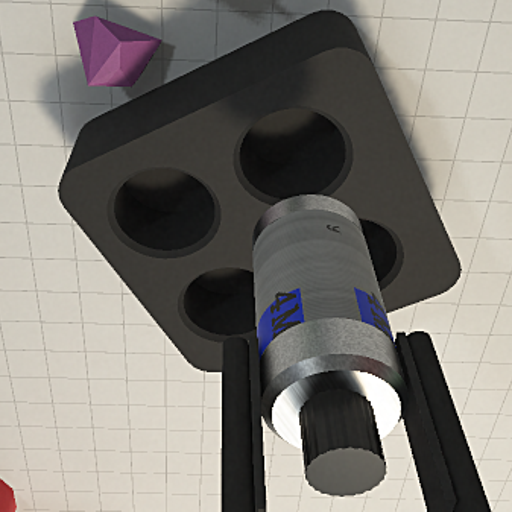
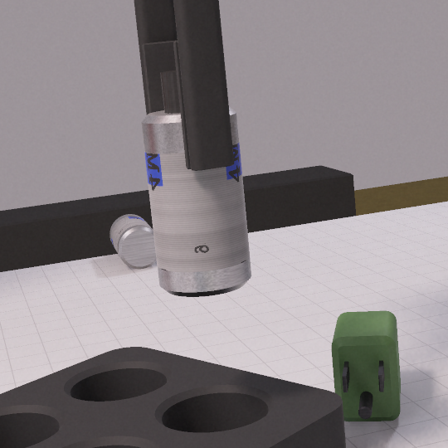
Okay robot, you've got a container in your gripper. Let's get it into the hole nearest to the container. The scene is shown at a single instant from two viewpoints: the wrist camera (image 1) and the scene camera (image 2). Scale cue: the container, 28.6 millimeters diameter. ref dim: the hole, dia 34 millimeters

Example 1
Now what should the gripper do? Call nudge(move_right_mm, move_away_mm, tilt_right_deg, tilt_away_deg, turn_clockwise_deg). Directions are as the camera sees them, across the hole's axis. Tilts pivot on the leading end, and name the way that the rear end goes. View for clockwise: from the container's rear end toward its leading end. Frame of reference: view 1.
nudge(-0.2, 1.4, 0, 0, 0)
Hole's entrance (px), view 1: (293, 159)
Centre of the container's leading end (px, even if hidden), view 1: (306, 234)
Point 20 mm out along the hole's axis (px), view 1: (299, 195)
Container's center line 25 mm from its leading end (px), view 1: (317, 303)
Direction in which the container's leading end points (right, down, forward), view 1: [-0.01, -0.51, 0.86]
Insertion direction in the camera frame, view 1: [0.00, -0.51, 0.86]
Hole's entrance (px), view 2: (214, 407)
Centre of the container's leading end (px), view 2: (206, 285)
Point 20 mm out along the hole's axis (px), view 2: (208, 347)
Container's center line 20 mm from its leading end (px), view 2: (199, 222)
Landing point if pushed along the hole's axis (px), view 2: (218, 406)
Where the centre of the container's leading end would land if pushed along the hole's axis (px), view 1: (293, 155)
